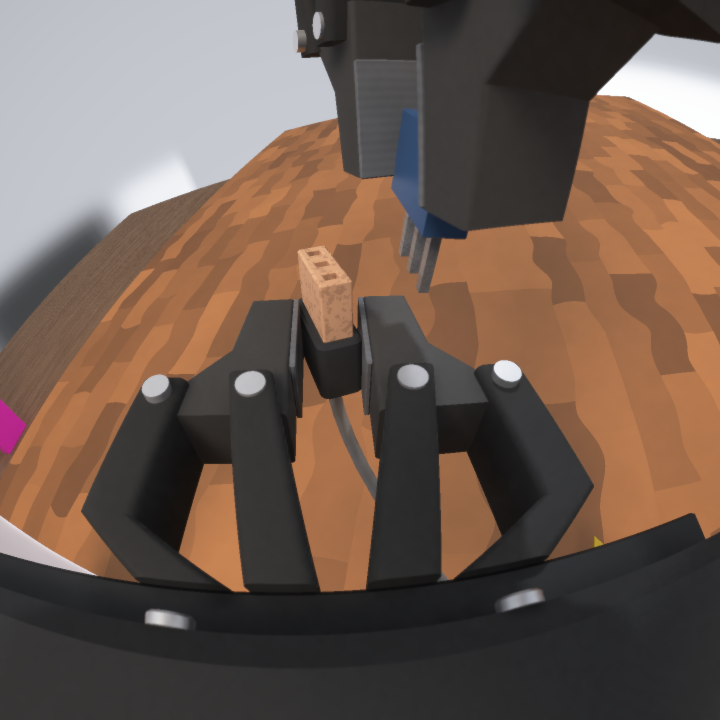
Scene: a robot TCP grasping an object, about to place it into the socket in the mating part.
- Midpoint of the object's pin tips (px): (412, 270)
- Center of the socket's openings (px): (322, 263)
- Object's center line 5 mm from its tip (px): (418, 243)
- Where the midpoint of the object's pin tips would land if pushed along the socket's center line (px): (411, 281)
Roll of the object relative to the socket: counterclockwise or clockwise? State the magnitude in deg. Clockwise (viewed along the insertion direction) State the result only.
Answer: Clockwise, 10°
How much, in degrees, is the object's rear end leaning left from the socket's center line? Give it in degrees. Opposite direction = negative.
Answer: -7
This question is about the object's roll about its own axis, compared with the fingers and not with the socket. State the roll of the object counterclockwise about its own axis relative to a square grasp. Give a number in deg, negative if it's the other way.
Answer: -10
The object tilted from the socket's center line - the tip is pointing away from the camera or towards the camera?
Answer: Away
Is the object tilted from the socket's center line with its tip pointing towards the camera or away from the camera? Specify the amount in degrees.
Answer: Away, 6°
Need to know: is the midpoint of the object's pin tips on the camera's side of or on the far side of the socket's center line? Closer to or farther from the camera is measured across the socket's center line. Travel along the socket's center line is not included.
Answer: Camera's side
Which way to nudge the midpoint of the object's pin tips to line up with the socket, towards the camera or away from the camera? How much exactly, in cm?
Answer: Away, 0.7 cm
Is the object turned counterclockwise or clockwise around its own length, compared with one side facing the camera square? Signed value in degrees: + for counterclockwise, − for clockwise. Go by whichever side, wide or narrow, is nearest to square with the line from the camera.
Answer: 23
